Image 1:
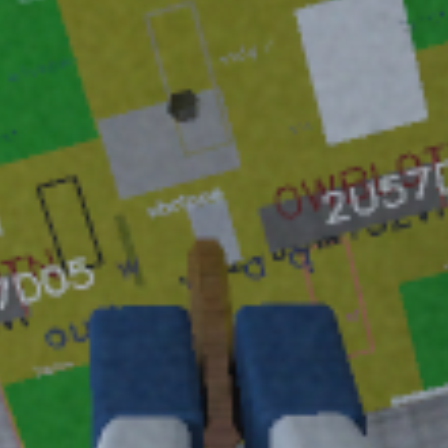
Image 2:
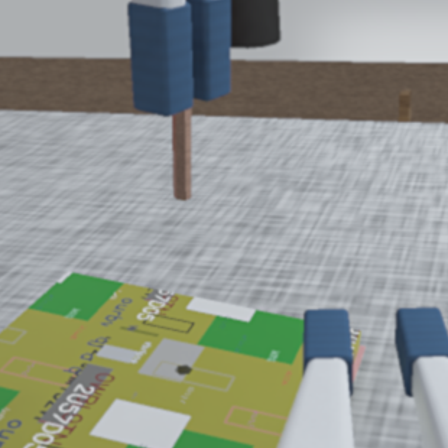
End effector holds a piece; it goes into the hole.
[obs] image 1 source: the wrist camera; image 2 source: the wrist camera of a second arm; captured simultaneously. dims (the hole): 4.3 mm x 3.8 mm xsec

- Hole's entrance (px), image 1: [184, 106]
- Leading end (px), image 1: [206, 252]
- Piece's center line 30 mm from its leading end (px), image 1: [218, 411]
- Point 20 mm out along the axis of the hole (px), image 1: [192, 166]
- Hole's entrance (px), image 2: [183, 369]
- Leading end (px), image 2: [182, 198]
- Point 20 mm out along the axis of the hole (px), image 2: [183, 296]
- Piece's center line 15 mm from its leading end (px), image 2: [181, 125]
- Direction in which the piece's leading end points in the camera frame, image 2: [-0.07, 0.86, 0.50]
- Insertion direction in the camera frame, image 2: [-0.09, 0.85, 0.53]
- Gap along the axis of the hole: 43.4 mm
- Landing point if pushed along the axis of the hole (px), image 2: [182, 370]
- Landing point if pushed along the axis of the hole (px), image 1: [186, 107]
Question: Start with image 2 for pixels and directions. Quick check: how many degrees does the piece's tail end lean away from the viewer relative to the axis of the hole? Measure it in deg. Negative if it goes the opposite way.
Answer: 2
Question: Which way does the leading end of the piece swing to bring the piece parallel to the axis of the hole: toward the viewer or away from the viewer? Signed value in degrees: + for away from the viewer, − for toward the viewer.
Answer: 2
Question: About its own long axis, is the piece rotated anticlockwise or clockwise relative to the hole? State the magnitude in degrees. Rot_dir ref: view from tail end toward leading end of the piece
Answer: Hard to tell from this view: somewhere between 21° clockwise and 10° anticlockwise. A closer look or another angle would help.
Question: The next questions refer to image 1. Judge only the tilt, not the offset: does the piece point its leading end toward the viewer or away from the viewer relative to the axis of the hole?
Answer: Toward
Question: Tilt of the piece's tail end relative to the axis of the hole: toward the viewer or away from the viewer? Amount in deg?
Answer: Away, 2°
